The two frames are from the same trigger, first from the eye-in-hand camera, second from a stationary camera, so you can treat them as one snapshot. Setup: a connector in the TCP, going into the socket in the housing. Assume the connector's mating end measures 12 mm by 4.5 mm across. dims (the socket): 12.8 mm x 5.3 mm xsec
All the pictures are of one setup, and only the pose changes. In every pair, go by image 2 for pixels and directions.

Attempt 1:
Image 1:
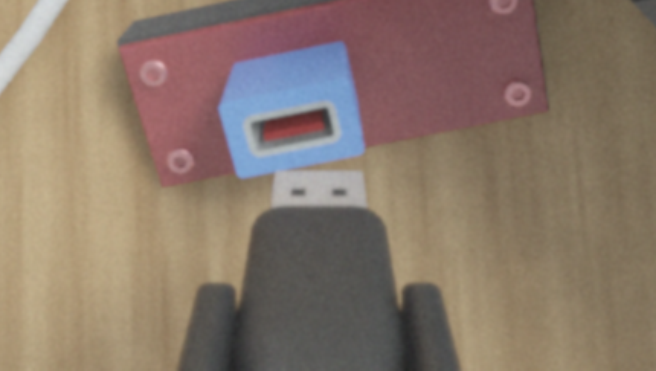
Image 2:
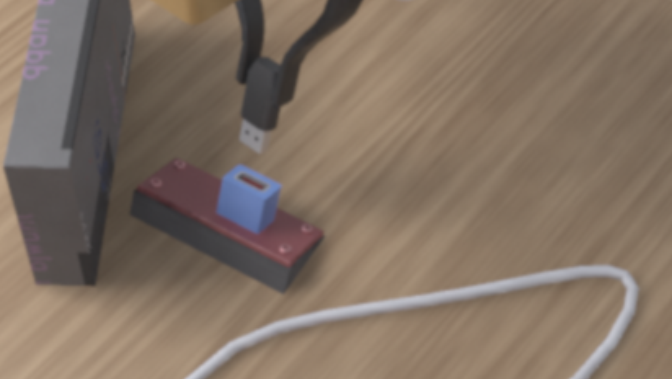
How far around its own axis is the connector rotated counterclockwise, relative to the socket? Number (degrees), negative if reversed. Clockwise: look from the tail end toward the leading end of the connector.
-12
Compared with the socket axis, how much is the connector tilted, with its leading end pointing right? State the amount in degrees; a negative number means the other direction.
0
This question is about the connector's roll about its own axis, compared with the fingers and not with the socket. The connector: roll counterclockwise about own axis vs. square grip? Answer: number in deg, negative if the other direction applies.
0
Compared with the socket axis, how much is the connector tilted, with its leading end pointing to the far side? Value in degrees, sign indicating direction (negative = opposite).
0
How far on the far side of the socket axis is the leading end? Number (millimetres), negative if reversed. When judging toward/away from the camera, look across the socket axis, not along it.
+3.4
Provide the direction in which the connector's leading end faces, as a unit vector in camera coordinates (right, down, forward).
[-0.22, 0.84, 0.50]

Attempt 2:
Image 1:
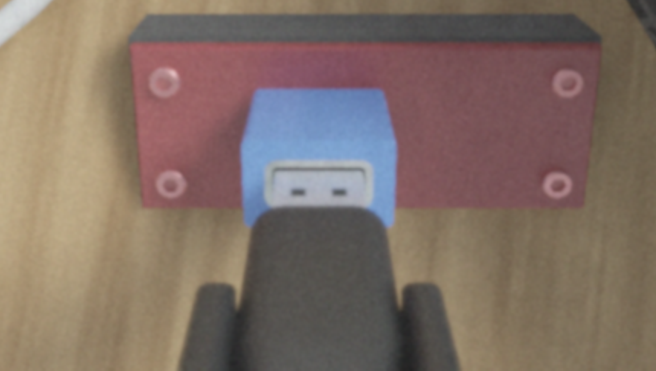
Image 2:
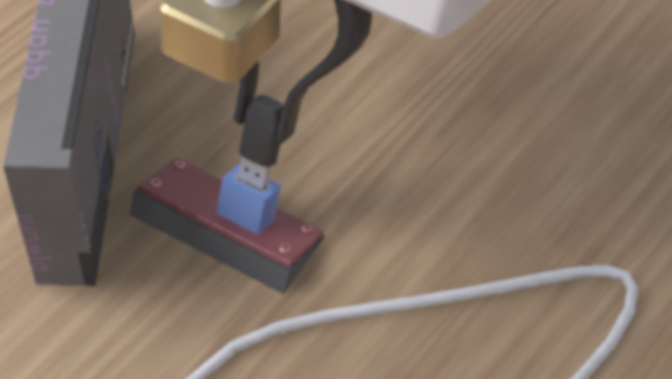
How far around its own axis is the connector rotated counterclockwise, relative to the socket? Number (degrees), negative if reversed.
0
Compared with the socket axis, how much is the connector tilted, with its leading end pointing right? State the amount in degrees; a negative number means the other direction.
0
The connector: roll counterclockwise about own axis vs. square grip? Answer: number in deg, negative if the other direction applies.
0
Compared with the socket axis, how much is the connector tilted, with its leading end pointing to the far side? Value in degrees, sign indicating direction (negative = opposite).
0
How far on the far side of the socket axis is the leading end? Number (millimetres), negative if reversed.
0.0
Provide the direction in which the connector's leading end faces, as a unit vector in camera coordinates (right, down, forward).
[-0.22, 0.84, 0.50]

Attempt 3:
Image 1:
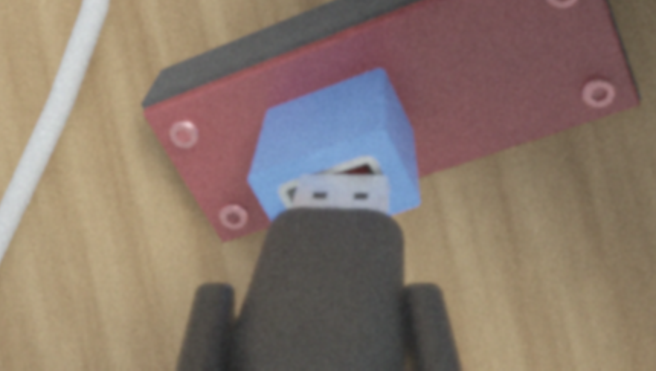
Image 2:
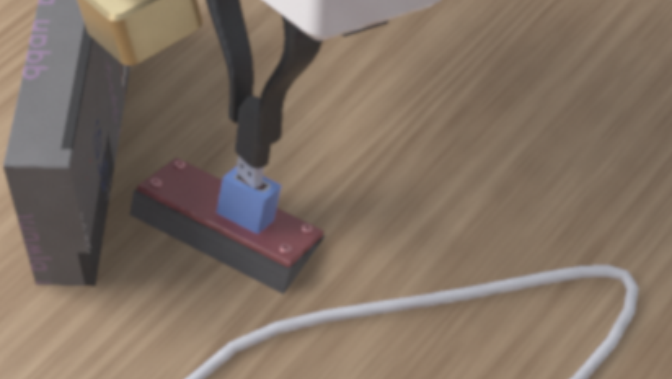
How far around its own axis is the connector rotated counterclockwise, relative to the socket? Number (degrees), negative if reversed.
-21
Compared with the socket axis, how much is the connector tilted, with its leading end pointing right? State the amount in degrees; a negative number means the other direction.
+4
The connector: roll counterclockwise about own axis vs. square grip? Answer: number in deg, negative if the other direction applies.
+3
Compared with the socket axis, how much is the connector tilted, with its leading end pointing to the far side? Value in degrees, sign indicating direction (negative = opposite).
+7
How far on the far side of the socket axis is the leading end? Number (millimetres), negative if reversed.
+0.6
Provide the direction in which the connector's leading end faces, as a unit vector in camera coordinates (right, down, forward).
[-0.15, 0.78, 0.61]

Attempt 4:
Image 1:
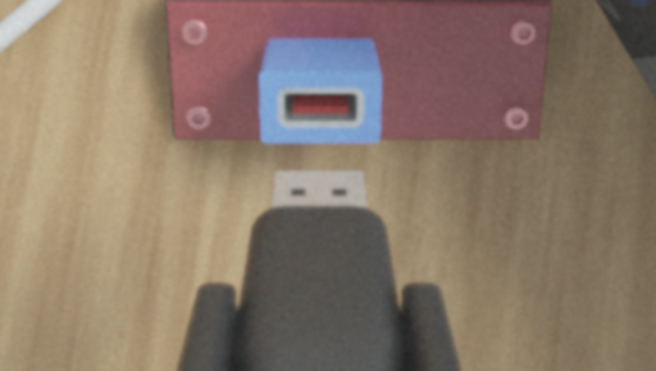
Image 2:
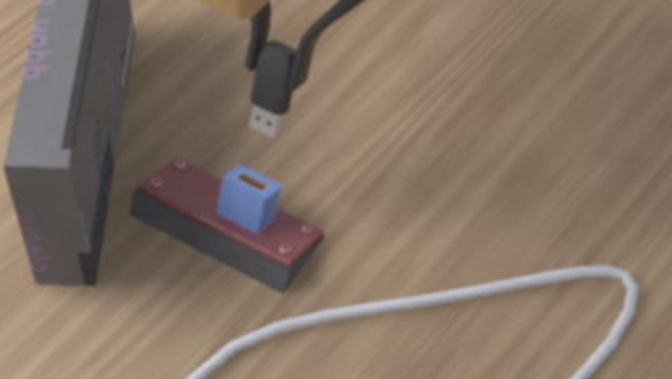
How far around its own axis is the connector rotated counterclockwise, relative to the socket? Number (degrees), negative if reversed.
0
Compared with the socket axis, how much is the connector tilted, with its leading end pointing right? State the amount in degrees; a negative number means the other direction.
0
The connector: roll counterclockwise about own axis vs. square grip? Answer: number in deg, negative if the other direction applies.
0
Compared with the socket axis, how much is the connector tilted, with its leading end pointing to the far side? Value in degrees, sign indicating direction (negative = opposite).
0
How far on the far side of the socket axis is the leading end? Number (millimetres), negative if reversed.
0.0
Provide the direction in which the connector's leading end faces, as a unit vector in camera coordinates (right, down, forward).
[-0.22, 0.84, 0.50]
